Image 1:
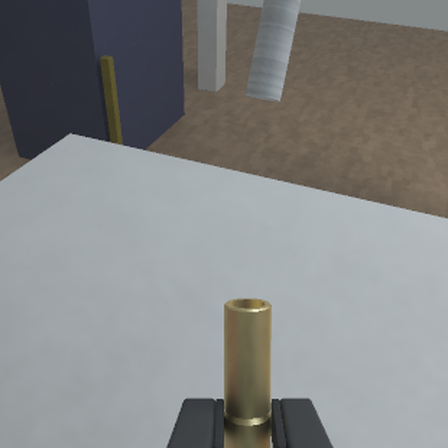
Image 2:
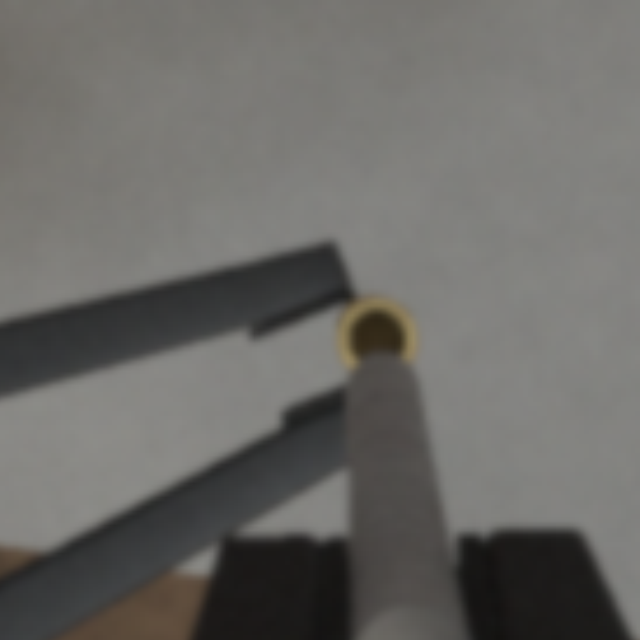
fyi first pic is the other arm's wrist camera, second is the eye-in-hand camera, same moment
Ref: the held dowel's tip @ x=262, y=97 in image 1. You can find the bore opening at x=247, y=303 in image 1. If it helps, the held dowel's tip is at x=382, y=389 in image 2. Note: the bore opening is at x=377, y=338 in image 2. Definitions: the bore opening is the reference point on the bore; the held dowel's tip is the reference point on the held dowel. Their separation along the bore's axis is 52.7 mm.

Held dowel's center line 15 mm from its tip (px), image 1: x=275, y=36
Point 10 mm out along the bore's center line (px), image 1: x=247, y=265
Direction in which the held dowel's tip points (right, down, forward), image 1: [-0.19, 0.97, 0.16]
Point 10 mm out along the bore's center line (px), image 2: x=378, y=341
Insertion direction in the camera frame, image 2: [0.00, 0.20, 0.98]
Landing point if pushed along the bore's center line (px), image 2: x=372, y=367
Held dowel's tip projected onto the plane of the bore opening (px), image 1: x=261, y=305
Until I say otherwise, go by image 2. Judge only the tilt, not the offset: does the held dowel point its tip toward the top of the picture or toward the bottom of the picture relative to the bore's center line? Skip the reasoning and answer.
Up
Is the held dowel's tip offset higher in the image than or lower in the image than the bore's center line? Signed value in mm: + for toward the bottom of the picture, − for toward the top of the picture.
+4
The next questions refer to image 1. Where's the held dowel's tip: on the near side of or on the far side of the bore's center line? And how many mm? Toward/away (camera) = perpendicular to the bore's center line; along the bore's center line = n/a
2 mm to the near side
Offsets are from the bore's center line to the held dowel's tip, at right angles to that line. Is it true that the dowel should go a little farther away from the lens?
Yes
